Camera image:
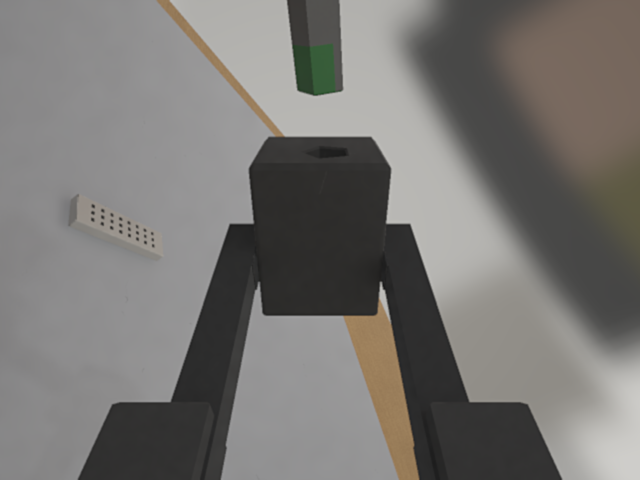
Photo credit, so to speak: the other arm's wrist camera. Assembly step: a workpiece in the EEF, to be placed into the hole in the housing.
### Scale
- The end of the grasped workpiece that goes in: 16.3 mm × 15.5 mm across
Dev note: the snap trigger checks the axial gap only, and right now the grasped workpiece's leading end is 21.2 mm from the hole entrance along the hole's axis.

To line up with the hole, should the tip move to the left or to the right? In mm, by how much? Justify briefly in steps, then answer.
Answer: Tip at [322, 89], hole at [326, 151]
Gap along the axis ≈ 21.2 mm
Pushed straight in, it lands at [322, 152]
Its miss has a component of 4.9 px to the left
Scale that way ≈ 2.71 px/mm
Offset = 4.9 / 2.71 = 1.8 mm
=> right, 1.8 mm
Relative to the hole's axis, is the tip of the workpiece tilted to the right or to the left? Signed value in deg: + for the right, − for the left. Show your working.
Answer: Tip at [322, 89]
20 mm back along its center line: [317, 21]
If it were straight, that would be at [322, 21]
The difference has a component of 5.2 px to the left
At about 3.22 px/mm, that's 5.2 / 3.22 = 1.6 mm
Its rear end leans asin(1.6 / 20) = 5° that way, so its tip points to the right
=> +5
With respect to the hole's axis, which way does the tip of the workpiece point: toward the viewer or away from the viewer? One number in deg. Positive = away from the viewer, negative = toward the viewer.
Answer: +8
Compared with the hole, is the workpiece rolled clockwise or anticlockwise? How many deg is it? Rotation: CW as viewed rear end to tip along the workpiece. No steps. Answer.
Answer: 0 deg
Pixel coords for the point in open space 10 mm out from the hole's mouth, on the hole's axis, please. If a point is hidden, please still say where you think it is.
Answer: [327, 123]
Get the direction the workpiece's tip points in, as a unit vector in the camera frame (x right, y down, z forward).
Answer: [0.08, 0.81, 0.59]
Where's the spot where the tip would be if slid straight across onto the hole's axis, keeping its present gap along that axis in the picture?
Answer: [327, 89]
